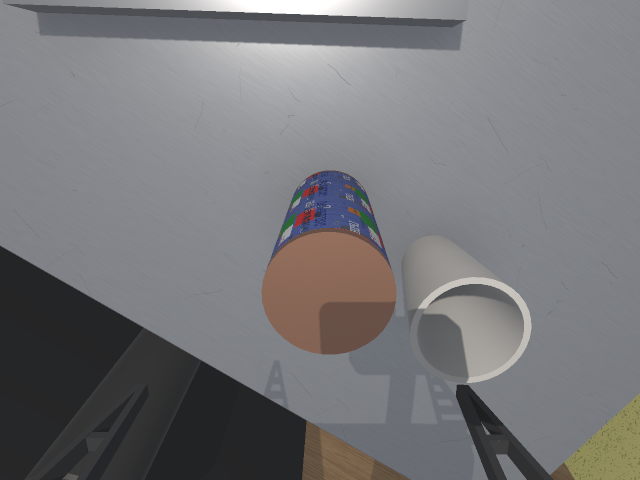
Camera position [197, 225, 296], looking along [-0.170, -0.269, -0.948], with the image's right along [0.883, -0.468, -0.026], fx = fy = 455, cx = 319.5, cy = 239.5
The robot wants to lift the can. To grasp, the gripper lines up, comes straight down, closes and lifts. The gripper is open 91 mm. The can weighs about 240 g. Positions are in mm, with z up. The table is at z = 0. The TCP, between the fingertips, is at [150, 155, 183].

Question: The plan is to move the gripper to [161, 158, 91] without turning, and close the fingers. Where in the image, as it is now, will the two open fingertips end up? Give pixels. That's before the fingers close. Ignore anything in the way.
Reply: [236, 256] and [425, 255]

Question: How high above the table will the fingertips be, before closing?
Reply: 91 mm

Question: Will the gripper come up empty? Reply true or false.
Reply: false
